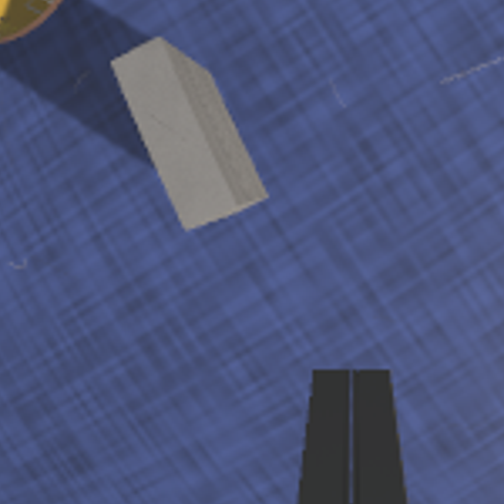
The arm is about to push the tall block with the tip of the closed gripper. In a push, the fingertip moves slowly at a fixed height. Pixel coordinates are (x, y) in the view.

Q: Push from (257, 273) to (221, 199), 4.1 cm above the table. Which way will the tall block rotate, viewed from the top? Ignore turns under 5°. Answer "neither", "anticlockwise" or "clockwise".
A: neither
